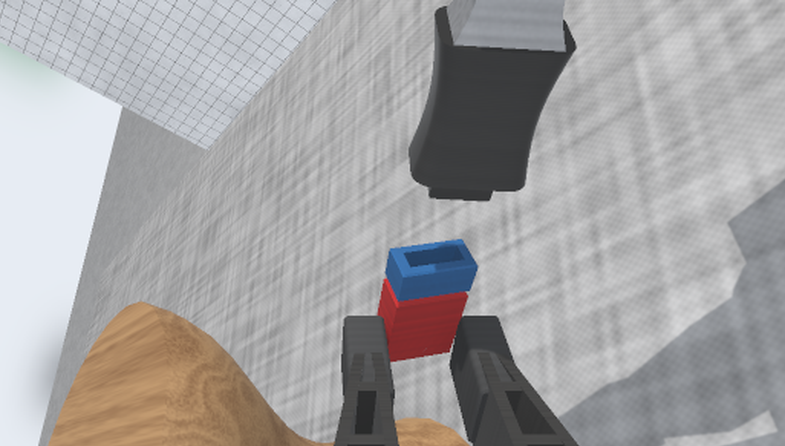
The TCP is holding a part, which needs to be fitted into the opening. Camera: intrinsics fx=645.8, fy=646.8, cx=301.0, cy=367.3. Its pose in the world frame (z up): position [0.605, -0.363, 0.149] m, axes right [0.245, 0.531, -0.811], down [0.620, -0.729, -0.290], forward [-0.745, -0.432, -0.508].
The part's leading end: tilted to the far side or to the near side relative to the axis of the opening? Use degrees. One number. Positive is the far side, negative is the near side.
1
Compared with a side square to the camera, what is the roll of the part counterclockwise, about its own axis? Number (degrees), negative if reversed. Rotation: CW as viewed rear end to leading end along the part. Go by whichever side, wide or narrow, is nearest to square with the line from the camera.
16
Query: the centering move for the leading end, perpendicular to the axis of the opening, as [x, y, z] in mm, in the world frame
[0.0, -0.9, 1.3]
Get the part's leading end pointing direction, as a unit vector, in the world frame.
[-0.22, -0.81, -0.55]
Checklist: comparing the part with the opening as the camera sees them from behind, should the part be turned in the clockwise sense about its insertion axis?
No
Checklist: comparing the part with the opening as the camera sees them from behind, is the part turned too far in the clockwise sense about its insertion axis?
Yes
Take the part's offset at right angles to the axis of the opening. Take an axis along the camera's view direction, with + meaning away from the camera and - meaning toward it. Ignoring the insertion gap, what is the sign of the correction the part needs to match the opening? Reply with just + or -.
-
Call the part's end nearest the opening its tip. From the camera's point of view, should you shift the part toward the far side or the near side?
The near side
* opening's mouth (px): (433, 256)
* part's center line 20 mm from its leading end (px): (485, 96)
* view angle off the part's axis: 54°
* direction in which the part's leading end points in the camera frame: [-0.04, 0.61, 0.79]
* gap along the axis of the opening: 15.7 mm
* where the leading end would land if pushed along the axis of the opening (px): (441, 255)
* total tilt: 1°
